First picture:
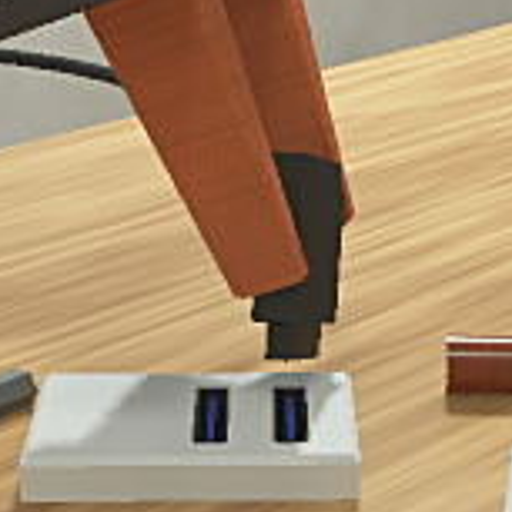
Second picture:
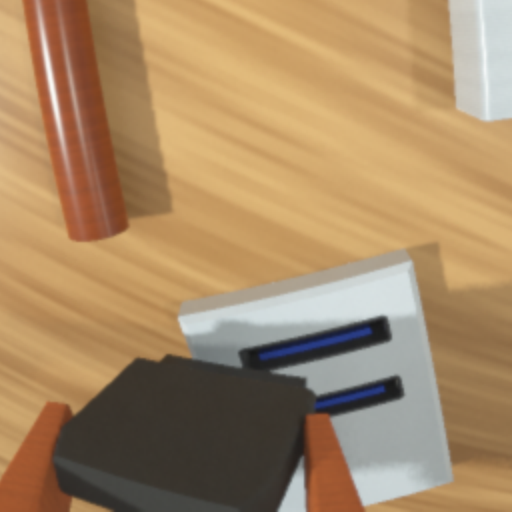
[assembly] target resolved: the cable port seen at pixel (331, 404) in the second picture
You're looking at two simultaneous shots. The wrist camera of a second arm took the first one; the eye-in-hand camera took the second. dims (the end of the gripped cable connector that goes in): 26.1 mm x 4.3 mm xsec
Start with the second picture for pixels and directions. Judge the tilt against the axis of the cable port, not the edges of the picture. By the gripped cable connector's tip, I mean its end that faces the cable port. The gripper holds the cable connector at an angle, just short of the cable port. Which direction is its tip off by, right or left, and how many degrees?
Right, 17 degrees
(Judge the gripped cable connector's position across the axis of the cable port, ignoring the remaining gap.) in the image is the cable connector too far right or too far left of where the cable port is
too far left
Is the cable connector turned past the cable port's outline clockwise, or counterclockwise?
clockwise
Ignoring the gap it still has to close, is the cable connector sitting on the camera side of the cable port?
Yes
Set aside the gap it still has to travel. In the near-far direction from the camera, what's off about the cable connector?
It's too near the camera.
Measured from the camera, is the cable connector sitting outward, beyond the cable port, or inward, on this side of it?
Inward
